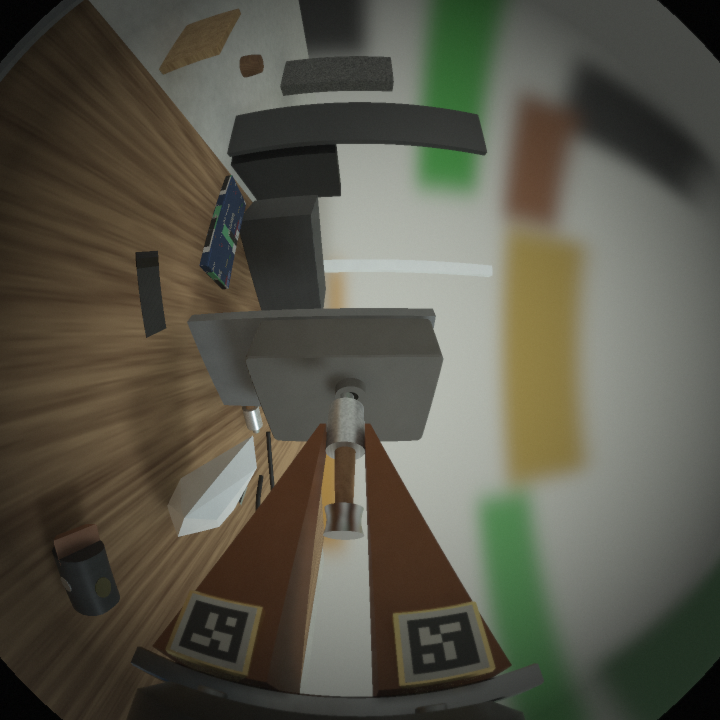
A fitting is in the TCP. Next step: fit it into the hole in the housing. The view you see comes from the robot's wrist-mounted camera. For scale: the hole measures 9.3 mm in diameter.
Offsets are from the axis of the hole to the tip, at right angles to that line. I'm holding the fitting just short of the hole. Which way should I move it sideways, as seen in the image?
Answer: Right.

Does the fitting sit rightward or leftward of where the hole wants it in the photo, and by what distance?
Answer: Leftward, 2.4 mm

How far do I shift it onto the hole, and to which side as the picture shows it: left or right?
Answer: 2.4 mm to the right

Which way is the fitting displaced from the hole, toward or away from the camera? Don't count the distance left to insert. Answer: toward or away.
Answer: toward
